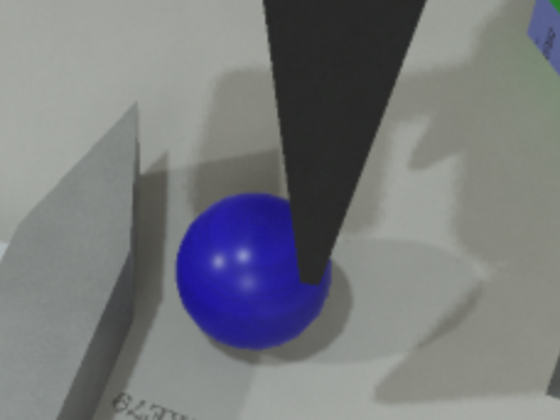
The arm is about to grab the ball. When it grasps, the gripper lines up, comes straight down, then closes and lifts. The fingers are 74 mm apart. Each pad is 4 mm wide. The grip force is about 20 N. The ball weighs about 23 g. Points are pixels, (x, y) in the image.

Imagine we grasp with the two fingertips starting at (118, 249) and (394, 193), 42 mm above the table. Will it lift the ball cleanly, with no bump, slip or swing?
No
